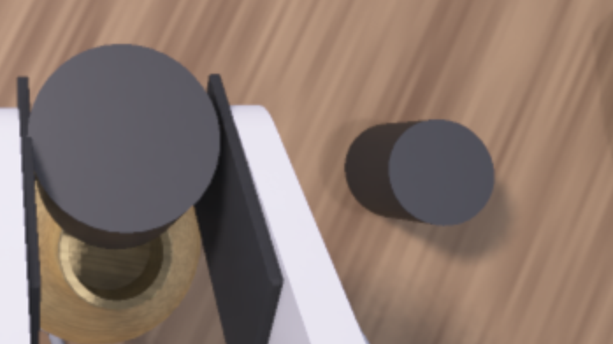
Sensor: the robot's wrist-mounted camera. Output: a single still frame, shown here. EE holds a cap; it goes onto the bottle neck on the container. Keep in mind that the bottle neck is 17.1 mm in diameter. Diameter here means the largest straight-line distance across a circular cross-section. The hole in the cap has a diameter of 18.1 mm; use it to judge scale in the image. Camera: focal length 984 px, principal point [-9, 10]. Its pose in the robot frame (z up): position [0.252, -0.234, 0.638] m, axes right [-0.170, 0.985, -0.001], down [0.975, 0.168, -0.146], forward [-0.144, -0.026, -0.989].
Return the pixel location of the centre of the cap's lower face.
[113, 169]
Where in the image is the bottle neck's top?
[115, 251]
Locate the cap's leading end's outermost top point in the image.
[111, 93]
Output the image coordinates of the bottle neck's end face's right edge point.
[173, 251]
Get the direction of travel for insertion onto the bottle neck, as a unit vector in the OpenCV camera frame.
[0.00, 0.15, 0.99]
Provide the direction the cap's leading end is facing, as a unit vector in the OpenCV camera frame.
[0.07, 0.30, 0.95]
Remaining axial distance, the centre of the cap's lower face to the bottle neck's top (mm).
Unclear from nearly end-on: probably 0 to 6 mm. A look from the side would help.
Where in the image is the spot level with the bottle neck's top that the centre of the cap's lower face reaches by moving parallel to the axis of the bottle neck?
[111, 169]
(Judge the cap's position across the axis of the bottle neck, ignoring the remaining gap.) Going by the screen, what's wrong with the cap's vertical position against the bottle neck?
It's high
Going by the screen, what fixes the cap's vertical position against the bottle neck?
Bring it lower
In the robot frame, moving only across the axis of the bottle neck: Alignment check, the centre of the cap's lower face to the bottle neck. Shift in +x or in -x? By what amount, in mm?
+x, 12 mm
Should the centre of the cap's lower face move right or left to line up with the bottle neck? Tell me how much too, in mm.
right, 1 mm
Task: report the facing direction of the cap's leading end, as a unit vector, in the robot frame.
[0.15, 0.10, -0.98]
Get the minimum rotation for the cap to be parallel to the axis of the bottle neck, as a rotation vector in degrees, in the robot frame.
[-6, 8, 0]
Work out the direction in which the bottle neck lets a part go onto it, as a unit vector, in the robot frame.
[0.00, 0.00, -1.00]
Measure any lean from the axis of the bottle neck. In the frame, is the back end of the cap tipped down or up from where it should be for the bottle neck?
up
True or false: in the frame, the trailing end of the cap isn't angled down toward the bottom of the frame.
True
